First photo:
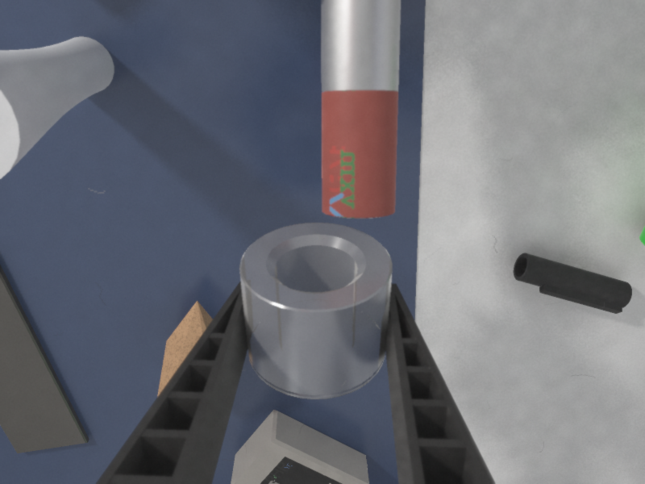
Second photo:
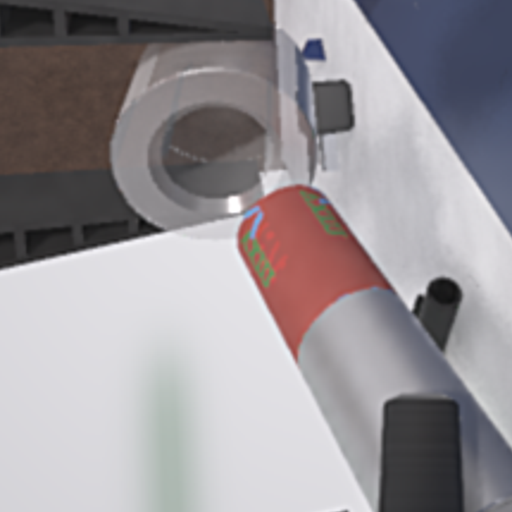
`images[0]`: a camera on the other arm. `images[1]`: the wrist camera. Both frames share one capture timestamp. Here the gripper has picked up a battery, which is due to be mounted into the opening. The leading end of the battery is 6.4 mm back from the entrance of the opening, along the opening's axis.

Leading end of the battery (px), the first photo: (358, 212)
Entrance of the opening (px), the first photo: (316, 261)
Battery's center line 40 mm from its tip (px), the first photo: (360, 43)
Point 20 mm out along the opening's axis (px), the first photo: (315, 186)
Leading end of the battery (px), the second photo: (285, 227)
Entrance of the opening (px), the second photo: (216, 160)
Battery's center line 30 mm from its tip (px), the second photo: (356, 342)
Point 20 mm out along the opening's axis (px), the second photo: (207, 230)
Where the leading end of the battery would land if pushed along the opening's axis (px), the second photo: (284, 205)
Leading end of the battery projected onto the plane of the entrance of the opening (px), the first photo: (357, 233)

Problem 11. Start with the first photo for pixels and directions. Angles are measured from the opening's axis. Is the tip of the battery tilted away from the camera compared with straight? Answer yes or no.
no

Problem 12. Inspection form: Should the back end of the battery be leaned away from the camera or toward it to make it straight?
The back end should be leaned 20° toward the camera.

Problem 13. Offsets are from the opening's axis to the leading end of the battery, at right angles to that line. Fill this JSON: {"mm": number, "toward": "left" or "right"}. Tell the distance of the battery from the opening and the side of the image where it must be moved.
{"mm": 10.2, "toward": "left"}

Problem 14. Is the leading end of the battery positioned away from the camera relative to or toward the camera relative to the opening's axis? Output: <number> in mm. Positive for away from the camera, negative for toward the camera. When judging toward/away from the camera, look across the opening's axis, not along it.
+12.5
